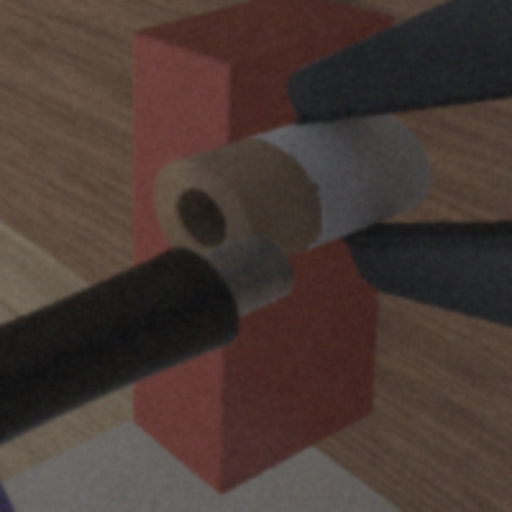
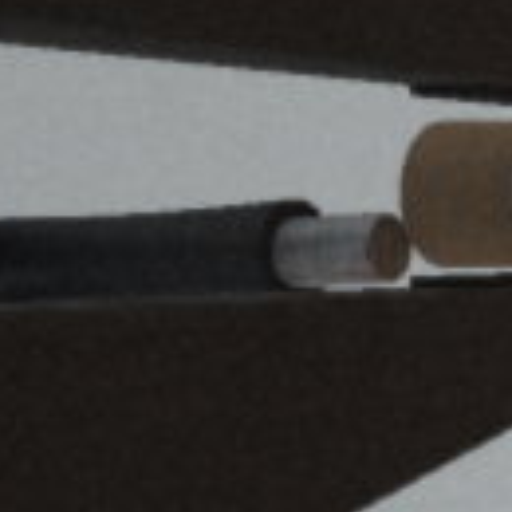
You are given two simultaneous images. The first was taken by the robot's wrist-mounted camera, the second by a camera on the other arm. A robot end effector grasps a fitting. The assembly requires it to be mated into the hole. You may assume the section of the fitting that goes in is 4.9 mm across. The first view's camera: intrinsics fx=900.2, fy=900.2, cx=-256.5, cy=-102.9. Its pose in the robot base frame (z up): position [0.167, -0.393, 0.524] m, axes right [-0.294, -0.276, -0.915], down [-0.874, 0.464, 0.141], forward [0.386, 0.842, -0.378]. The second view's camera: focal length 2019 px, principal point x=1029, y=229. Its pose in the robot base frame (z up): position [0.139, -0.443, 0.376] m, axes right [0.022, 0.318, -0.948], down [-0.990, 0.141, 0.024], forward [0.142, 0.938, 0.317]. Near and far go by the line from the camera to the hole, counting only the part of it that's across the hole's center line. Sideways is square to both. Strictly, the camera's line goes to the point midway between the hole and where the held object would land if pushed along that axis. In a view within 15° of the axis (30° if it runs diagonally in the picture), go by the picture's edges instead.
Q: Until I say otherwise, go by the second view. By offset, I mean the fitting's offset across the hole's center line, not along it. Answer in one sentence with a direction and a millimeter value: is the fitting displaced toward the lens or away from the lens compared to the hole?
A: It is displaced 6 mm toward the lens.

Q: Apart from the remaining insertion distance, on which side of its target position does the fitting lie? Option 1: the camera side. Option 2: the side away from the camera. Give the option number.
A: 1

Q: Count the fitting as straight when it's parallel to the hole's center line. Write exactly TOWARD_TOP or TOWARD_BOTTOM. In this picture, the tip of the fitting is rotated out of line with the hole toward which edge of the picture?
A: TOWARD_TOP

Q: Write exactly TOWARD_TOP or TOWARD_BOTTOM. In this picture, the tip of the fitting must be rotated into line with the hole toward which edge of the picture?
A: TOWARD_BOTTOM

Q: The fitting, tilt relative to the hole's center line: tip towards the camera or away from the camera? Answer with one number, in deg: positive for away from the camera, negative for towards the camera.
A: -2.0

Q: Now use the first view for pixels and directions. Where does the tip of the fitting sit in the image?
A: x=267, y=264

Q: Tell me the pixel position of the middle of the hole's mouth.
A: x=199, y=218

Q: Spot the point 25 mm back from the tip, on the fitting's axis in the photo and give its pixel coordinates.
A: x=22, y=372

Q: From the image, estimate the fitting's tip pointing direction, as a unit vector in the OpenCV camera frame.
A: [0.92, -0.17, 0.35]

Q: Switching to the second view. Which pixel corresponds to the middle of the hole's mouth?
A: x=444, y=194

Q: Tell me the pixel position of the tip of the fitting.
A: x=389, y=248

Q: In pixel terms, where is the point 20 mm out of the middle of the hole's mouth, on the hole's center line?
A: x=213, y=195

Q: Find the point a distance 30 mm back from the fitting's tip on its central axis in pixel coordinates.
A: x=52, y=264

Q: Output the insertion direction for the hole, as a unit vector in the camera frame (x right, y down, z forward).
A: [0.95, 0.00, -0.32]

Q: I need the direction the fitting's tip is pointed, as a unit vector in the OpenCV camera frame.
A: [0.94, -0.04, -0.35]

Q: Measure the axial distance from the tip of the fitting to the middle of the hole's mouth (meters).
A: 0.000 m

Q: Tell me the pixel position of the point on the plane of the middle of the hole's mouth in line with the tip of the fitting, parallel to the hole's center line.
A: x=393, y=248

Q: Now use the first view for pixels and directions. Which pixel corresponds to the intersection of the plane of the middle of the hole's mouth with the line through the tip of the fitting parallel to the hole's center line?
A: x=270, y=264

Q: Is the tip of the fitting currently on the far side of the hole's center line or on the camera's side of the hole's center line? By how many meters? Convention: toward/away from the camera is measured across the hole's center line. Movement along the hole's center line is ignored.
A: Camera's side, 0.005 m

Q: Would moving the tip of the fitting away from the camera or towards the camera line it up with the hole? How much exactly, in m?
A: Away, 0.005 m
